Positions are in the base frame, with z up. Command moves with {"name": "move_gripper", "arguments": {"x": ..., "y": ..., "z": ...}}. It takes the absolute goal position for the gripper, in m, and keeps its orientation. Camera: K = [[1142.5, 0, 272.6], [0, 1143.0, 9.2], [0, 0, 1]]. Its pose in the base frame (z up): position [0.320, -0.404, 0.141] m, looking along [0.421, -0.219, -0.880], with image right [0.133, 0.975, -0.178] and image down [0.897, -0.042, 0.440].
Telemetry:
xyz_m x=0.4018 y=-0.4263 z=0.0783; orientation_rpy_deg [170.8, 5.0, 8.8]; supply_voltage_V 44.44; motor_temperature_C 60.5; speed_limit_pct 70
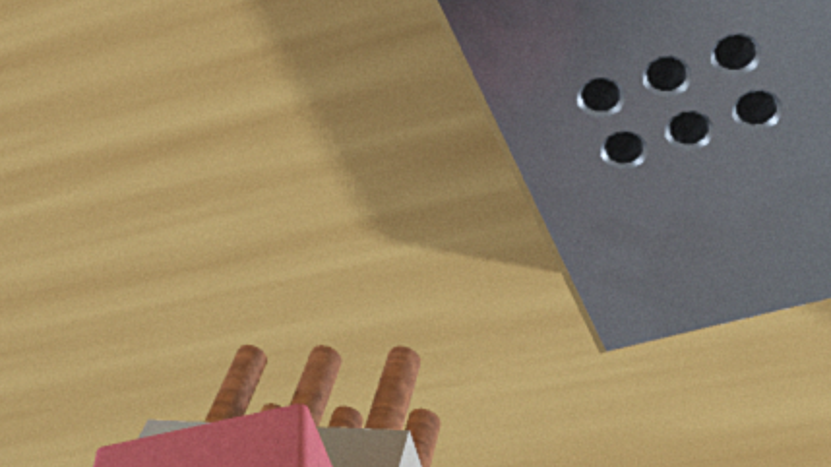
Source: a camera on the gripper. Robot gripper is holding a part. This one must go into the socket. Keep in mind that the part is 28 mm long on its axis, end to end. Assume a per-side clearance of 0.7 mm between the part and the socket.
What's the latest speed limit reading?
70%

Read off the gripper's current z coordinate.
0.0783 m

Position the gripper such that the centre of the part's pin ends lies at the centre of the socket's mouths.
{"name": "move_gripper", "arguments": {"x": 0.3941, "y": -0.3895, "z": 0.0384}}
